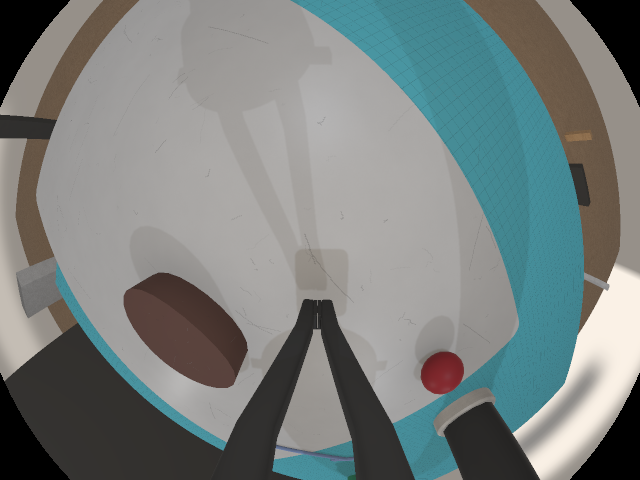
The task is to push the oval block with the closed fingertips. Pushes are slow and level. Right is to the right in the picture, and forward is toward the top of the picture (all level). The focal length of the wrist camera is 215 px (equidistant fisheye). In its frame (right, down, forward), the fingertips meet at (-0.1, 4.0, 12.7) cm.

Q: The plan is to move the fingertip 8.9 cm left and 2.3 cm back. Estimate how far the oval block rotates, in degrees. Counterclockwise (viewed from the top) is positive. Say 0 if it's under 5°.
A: 0
